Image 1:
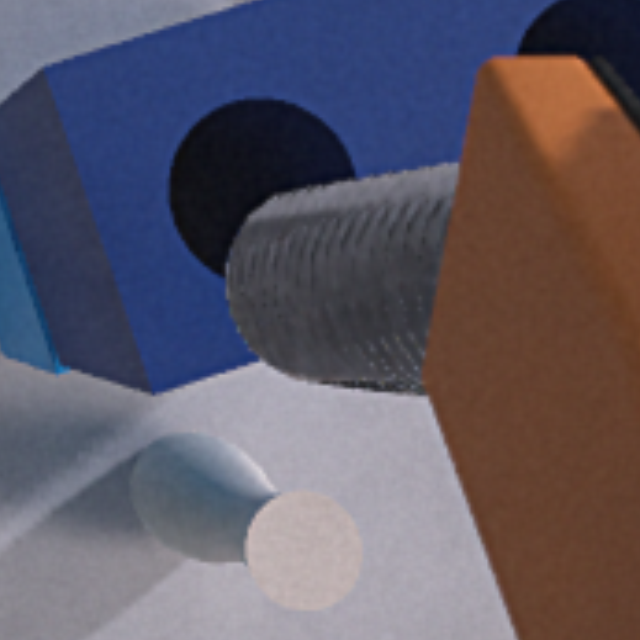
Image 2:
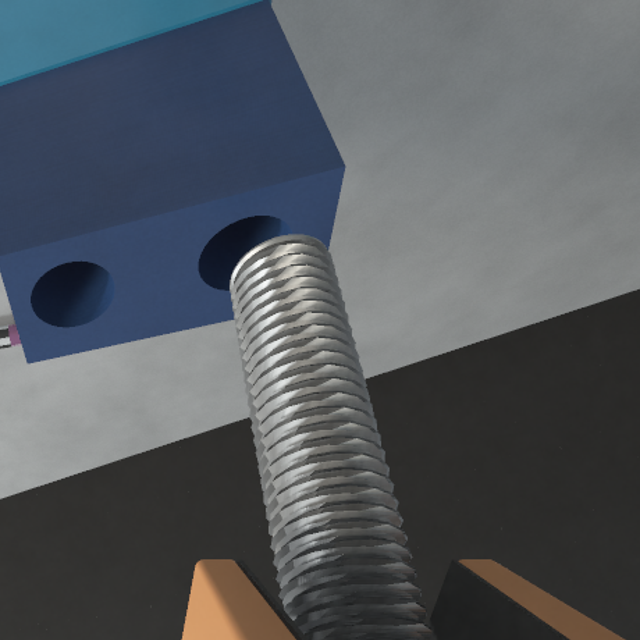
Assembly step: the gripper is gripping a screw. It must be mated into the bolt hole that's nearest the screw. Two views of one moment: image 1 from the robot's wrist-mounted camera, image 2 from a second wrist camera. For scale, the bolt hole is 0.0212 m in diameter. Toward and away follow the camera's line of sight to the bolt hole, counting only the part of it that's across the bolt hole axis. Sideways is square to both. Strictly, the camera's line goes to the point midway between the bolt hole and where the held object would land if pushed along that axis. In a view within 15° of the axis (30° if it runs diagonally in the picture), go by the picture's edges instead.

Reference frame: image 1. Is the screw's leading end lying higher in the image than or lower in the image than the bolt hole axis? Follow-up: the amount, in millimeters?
10.1 mm lower
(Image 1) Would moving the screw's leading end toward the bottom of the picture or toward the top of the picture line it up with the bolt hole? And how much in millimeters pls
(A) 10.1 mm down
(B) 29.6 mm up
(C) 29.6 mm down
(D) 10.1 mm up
D
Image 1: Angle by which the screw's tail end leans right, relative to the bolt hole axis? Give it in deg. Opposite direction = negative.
4.9
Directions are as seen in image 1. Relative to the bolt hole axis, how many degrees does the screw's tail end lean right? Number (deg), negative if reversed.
4.9
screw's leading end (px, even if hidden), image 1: [316, 285]
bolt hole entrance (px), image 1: [263, 192]
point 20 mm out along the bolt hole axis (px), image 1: [313, 182]
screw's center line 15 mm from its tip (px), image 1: [374, 284]
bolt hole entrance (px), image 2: [244, 255]
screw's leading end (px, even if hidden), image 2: [278, 271]
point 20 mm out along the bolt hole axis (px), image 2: [263, 315]
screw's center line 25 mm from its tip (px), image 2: [297, 359]
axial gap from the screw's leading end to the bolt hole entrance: 17.9 mm
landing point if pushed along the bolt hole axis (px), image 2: [259, 217]
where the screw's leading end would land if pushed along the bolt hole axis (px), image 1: [271, 284]
